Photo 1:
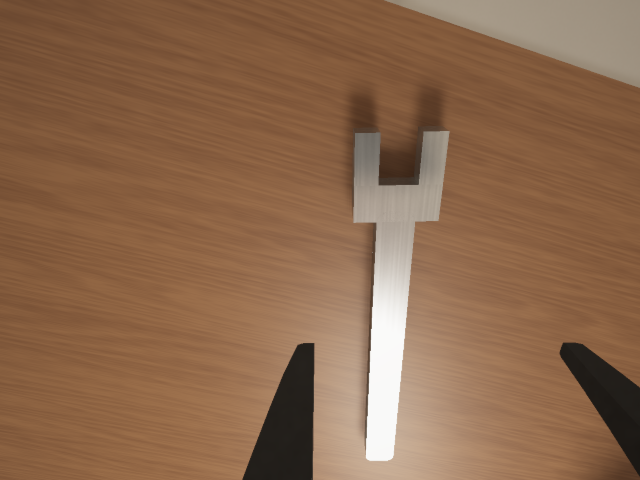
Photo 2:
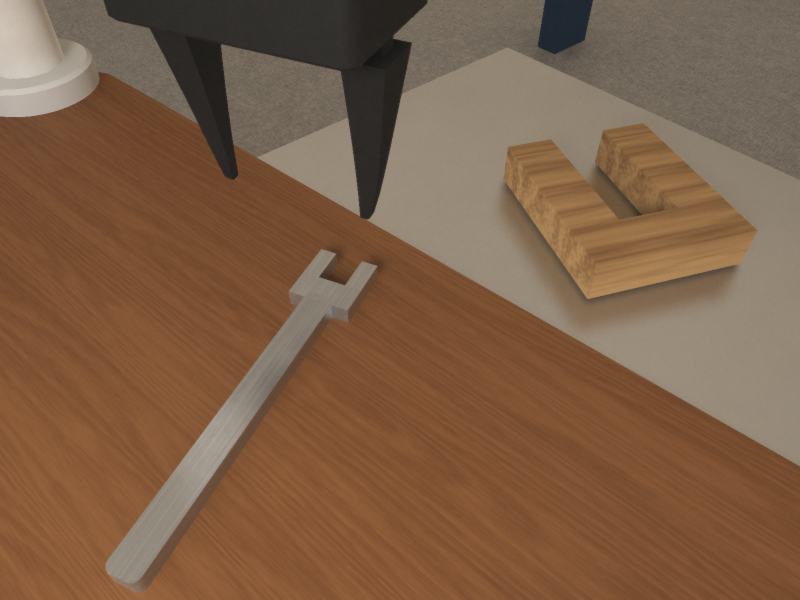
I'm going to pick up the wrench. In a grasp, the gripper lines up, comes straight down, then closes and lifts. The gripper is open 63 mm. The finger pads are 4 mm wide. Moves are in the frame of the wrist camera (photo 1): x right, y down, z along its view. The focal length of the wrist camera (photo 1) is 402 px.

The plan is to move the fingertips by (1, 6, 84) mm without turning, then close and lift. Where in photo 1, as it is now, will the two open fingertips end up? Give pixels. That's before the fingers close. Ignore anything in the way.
(319, 313) and (454, 313)

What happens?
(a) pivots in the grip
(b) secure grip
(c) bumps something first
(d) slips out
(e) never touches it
b

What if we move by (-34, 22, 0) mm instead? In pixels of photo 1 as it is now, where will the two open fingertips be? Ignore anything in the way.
(182, 435) and (428, 434)

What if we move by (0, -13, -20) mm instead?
(313, 311) and (618, 310)
